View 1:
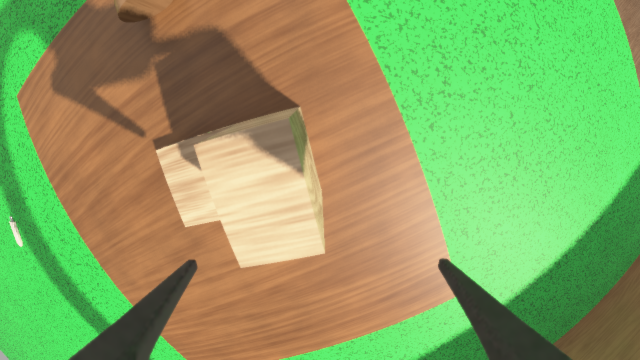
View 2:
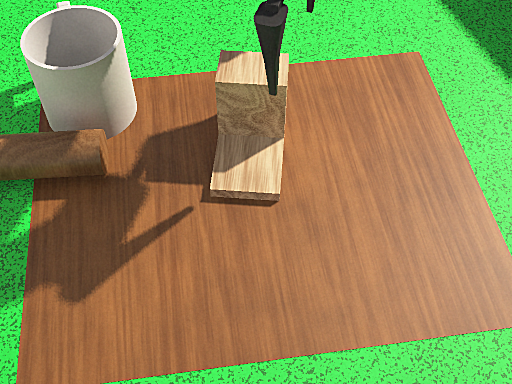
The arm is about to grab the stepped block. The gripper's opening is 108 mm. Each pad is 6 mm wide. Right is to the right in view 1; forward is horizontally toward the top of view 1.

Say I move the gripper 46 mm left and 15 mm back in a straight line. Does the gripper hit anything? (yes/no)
no
